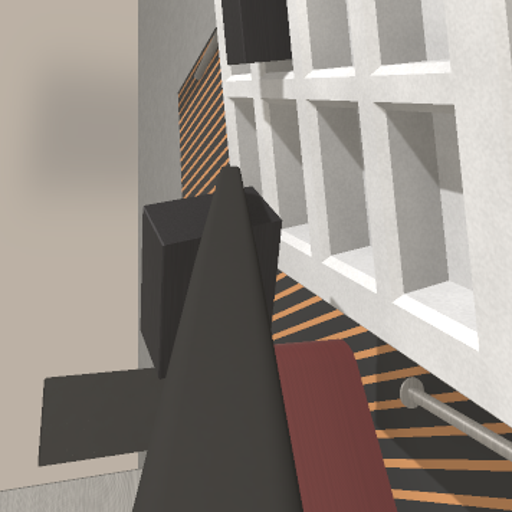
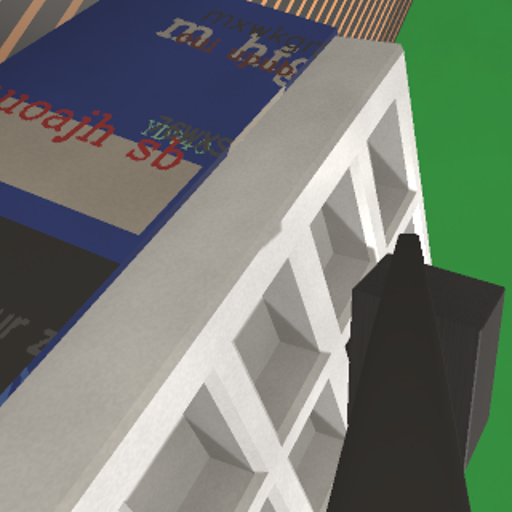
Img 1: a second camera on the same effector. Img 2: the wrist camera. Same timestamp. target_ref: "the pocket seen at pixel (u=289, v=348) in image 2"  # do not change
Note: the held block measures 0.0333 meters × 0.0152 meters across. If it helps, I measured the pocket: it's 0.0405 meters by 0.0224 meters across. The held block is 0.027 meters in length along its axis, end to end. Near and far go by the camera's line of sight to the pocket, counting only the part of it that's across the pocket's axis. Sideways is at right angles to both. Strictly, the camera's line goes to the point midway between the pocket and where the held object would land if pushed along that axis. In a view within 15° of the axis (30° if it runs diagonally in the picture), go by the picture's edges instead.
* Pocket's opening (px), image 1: (338,188)
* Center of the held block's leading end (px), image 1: (261,264)
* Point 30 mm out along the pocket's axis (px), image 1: (226,210)
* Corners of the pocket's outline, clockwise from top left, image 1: (309,106), (354,109), (371,282), (324,257)
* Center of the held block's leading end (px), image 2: (366,337)
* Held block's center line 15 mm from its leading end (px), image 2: (431,359)
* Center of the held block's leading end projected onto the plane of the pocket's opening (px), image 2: (275,312)
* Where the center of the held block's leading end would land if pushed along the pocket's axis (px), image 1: (343,244)
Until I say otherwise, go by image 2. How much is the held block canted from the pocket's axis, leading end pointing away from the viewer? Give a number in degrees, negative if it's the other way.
1
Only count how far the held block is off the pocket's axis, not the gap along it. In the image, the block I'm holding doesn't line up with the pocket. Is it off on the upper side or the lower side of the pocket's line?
upper
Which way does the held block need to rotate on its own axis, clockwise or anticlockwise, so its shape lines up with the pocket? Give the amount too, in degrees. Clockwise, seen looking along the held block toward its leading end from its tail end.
21° anticlockwise
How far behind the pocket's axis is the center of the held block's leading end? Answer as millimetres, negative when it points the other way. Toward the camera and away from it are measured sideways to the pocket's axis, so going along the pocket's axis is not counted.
-12
